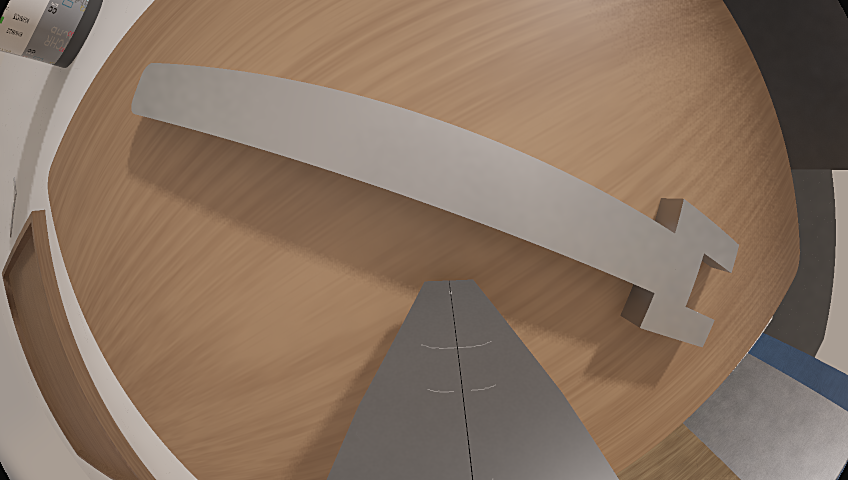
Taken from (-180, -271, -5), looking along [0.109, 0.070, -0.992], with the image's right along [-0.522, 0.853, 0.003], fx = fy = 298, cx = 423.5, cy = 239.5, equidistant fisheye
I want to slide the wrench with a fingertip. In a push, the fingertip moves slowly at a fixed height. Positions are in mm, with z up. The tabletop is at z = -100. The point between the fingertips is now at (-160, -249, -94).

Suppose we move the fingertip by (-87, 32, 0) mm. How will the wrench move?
It slides, and turns counterclockwise by about 20° (seen from above).

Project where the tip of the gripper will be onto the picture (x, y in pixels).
(641, 131)

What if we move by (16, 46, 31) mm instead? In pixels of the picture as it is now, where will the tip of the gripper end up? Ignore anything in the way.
(558, 441)
